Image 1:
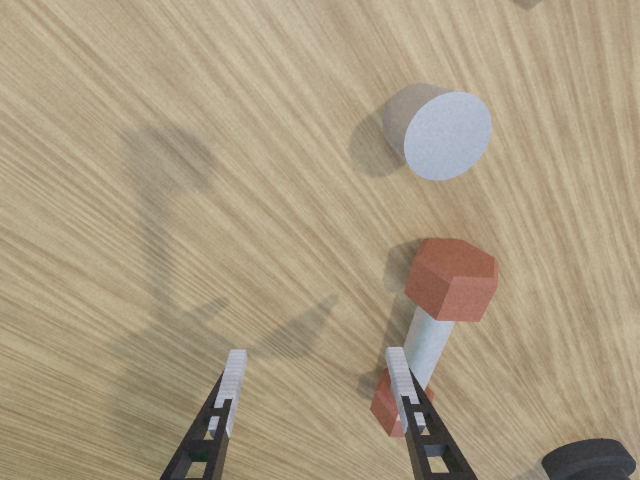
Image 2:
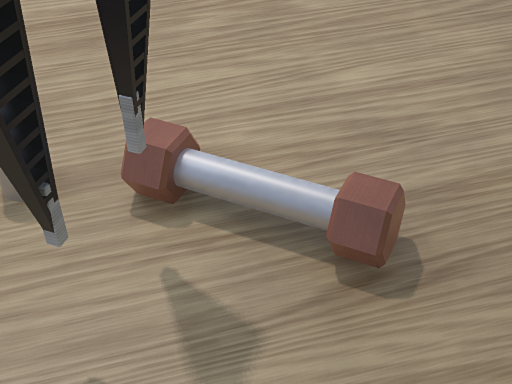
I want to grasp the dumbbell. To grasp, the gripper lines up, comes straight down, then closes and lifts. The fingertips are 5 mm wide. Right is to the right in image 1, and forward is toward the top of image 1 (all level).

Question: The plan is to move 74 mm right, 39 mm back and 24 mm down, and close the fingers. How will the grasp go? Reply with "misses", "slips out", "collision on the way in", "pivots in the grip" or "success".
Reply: misses

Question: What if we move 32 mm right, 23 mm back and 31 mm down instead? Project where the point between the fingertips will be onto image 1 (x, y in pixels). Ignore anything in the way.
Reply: [367, 332]

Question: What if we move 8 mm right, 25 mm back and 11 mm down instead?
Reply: [330, 364]

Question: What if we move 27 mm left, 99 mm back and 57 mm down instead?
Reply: [284, 369]

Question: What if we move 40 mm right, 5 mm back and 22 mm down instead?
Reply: [387, 322]

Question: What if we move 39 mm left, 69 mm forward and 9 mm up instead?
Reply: [197, 244]

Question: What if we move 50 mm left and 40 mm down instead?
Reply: [232, 296]
